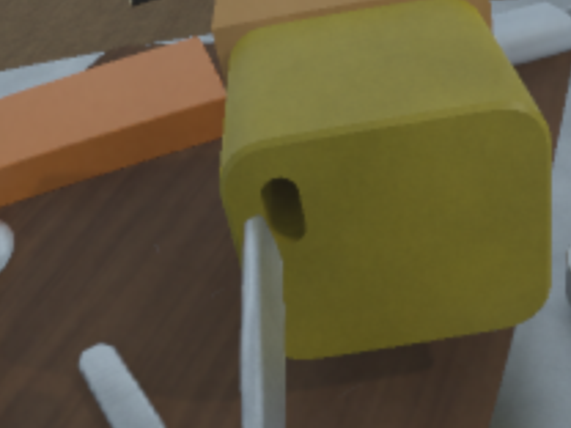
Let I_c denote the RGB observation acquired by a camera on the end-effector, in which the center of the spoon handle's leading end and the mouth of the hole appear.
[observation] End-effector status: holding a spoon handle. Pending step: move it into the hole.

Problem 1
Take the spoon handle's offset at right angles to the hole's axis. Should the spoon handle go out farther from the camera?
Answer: Yes
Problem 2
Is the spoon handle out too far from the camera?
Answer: No
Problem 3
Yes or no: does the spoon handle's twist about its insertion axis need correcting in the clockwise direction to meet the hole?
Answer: Yes
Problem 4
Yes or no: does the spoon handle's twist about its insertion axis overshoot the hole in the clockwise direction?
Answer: No
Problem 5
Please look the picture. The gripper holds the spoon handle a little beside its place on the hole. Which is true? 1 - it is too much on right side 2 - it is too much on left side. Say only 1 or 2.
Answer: 2
